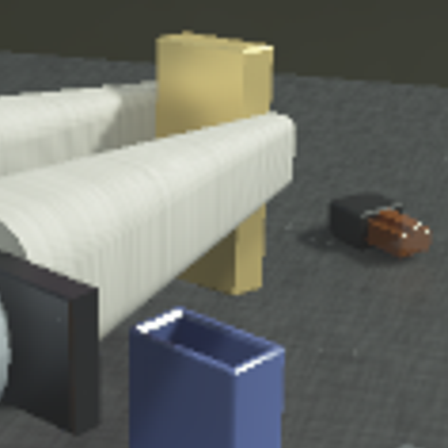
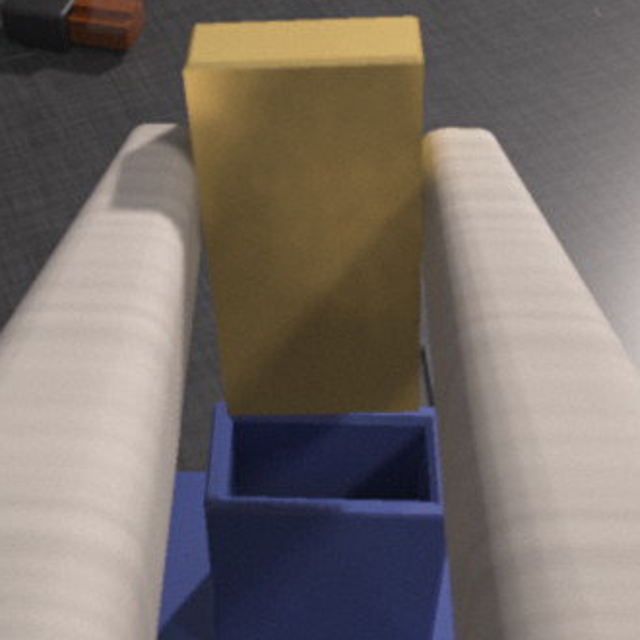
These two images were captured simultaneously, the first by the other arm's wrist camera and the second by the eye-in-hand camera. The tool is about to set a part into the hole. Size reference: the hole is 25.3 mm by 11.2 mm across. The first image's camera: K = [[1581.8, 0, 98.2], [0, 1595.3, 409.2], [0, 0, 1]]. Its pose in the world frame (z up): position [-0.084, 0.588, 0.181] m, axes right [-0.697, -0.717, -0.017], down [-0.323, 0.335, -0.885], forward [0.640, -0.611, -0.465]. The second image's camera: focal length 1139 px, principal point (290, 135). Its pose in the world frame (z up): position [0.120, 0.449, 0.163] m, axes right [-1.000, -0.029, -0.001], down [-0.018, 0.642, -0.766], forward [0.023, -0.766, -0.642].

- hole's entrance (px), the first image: (205, 337)
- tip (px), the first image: (206, 281)
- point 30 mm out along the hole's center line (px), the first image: (207, 201)
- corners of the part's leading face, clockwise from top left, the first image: (156, 273), (180, 267), (257, 289), (233, 296)
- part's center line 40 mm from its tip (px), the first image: (213, 85)
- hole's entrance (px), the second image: (328, 456)
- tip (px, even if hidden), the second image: (323, 390)
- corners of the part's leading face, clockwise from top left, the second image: (236, 369), (410, 365), (414, 412), (232, 415)
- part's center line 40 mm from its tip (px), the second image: (307, 113)
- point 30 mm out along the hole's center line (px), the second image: (334, 296)
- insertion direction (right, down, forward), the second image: [0.00, 0.77, 0.64]
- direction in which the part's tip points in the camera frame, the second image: [0.06, 0.82, 0.57]
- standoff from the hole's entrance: 12.1 mm
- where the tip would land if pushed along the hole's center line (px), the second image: (321, 449)
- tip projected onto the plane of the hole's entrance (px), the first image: (205, 334)

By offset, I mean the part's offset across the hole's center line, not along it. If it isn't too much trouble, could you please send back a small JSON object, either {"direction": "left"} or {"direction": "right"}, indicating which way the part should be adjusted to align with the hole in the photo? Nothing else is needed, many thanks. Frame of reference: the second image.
{"direction": "right"}

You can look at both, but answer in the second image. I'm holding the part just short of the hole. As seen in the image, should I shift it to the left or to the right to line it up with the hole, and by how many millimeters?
To the right, 1.0 mm

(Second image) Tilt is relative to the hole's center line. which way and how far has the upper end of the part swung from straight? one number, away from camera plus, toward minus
+5°

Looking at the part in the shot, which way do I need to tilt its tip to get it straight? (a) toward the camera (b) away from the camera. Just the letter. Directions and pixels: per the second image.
b

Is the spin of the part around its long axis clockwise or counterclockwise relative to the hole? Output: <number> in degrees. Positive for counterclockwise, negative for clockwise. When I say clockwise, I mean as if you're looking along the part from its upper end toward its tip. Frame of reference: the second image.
0

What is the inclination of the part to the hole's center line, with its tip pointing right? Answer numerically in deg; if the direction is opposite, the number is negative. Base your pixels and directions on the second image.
3
